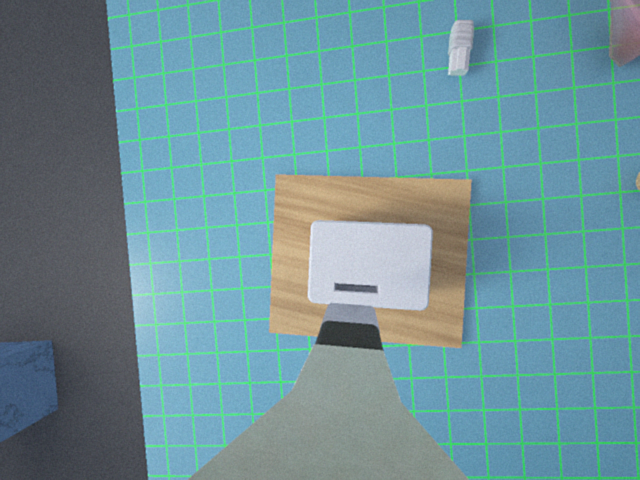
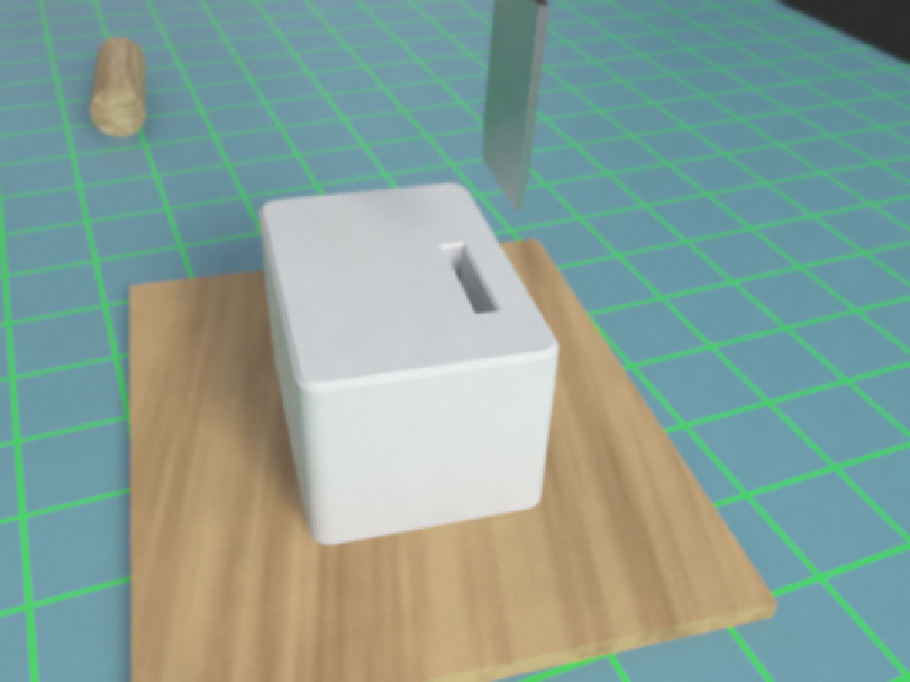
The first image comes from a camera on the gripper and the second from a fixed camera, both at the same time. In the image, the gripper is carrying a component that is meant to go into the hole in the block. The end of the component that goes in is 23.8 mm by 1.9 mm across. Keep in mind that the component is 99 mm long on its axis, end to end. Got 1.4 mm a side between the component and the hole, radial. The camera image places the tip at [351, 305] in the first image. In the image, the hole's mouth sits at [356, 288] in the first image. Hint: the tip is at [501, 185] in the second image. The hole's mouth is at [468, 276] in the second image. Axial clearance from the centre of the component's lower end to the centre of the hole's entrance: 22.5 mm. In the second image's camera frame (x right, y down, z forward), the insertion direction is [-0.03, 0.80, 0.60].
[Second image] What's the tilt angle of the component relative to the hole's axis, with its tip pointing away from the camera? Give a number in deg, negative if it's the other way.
0
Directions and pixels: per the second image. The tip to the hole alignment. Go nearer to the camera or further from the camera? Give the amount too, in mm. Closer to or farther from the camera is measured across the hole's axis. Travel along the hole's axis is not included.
Further, 1.0 mm
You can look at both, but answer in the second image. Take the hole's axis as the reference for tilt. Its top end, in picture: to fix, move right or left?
left
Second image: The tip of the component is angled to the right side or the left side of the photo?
It is angled to the left side.
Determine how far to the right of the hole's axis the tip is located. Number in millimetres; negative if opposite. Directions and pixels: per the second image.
5.6
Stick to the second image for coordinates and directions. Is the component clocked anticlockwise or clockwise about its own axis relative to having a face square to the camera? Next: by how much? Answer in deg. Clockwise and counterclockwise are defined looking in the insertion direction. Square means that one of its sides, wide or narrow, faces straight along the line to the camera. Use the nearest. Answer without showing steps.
Anticlockwise, 20°
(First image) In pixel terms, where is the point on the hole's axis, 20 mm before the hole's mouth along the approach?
[356, 295]
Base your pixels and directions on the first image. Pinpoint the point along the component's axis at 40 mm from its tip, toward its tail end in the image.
[349, 333]
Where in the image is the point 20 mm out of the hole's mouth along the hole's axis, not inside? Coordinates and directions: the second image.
[472, 192]
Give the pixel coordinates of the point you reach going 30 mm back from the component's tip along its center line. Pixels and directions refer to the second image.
[516, 35]
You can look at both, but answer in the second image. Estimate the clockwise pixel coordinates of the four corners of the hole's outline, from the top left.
[442, 246], [462, 243], [497, 309], [476, 312]
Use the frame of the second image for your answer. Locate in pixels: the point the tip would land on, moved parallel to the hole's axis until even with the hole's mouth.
[494, 280]
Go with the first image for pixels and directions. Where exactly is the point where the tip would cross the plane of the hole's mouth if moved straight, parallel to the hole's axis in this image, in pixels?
[351, 296]
